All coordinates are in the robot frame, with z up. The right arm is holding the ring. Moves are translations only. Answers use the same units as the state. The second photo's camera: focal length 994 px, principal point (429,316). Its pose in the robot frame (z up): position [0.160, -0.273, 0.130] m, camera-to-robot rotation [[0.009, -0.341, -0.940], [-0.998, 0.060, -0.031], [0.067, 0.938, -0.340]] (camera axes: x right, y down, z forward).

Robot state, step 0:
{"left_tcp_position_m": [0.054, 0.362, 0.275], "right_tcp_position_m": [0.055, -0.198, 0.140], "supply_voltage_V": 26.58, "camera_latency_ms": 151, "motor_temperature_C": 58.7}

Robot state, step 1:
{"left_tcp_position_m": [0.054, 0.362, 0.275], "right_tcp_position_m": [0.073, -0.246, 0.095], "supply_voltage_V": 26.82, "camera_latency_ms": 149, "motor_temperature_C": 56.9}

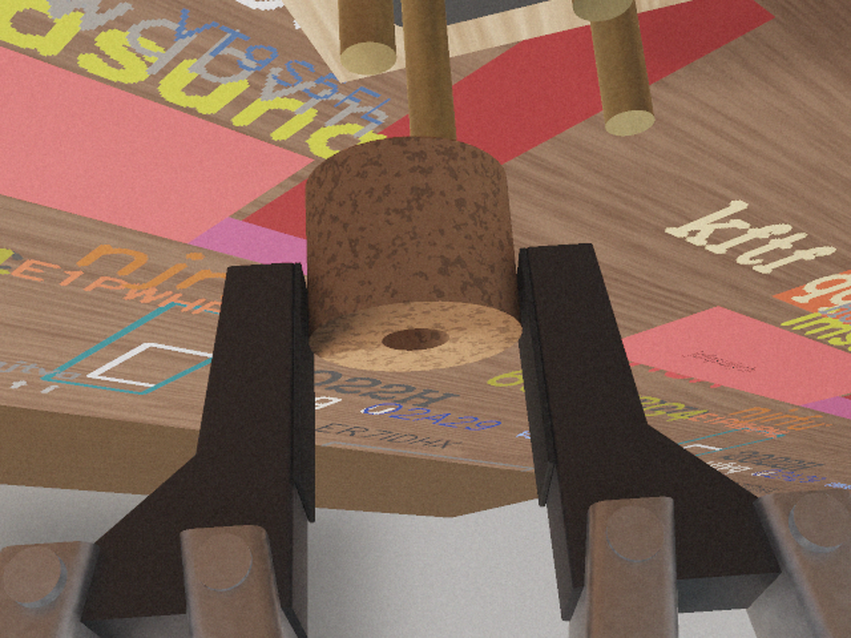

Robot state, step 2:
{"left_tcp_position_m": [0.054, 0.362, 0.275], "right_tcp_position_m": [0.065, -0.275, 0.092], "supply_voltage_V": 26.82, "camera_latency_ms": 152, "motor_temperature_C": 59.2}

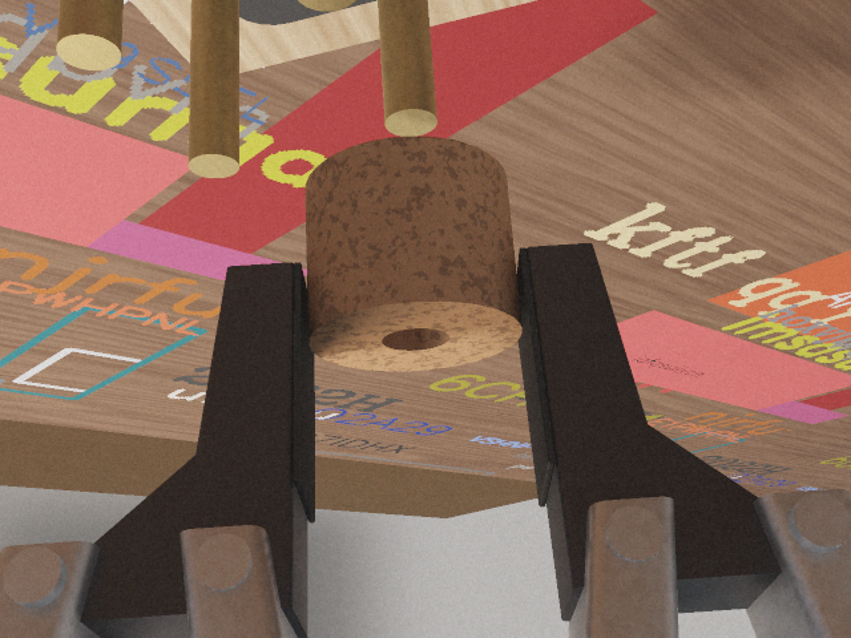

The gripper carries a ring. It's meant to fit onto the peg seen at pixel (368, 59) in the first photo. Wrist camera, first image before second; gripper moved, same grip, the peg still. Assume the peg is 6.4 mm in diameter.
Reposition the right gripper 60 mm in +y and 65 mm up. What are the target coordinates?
[0.065, -0.215, 0.157]
